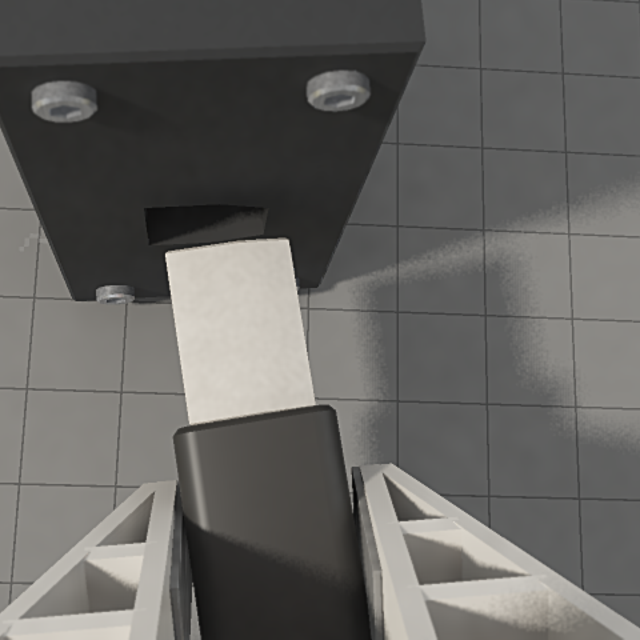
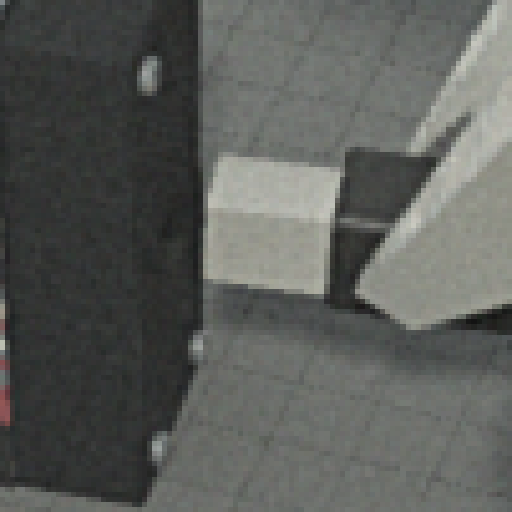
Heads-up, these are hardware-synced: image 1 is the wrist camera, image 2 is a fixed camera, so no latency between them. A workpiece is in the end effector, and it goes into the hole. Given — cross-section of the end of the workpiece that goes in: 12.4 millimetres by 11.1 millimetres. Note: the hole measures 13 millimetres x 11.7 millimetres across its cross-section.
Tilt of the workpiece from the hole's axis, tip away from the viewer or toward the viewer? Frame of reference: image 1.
toward
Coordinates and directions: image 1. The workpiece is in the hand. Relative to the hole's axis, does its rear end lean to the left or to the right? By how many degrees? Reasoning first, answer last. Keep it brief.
Tip at [229, 255]
30 mm back along its center line: [278, 581]
If it were straight, that would be at [251, 586]
The difference has a component of 28.5 px to the right
At about 11.34 px/mm, that's 28.5 / 11.34 = 2.5 mm
Its rear end leans asin(2.5 / 30) = 5° that way, so its tip points to the left
=> right, 5°
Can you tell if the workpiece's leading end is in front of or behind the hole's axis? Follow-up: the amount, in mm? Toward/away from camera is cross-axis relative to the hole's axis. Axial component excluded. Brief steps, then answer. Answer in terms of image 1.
Image 1: tip at [229, 255], hole at [206, 224]
Image 2: tip at [211, 211], hole at [172, 244]
Let g be the gap along the axis, d the offset away from image 1's camera, and s the offset to the right in image 1
s ≈ 2.0 mm
In image 1 it looks 3.0 mm out along the axis: 0.96 g + 0.28 d = 3.0
In image 2 it looks -4.8 mm across the axis (down is positive): 0.72 d - 0.7 s = -4.8
Solving: g = 4.5 mm, d = -4.7 mm
=> in front, 4.7 mm
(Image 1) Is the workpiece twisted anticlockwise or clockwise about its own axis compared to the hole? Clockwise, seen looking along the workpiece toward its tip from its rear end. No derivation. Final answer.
anticlockwise
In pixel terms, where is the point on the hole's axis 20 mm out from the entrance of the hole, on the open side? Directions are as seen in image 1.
[219, 428]
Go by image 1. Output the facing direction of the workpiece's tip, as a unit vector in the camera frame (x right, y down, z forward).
[-0.16, -0.97, 0.19]
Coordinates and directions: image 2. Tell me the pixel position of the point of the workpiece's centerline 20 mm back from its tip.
[371, 233]
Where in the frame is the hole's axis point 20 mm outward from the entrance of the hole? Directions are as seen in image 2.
[329, 269]
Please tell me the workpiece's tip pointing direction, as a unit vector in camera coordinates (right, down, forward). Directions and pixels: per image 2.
[-0.98, -0.16, 0.11]
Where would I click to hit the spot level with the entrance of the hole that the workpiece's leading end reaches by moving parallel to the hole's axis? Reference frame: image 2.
[176, 205]
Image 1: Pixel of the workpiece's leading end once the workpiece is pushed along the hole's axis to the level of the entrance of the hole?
[226, 209]
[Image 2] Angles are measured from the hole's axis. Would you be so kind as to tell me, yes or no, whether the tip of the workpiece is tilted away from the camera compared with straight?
No
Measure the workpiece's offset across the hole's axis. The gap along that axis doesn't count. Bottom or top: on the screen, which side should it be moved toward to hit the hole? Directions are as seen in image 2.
bottom
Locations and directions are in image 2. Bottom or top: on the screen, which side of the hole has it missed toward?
top
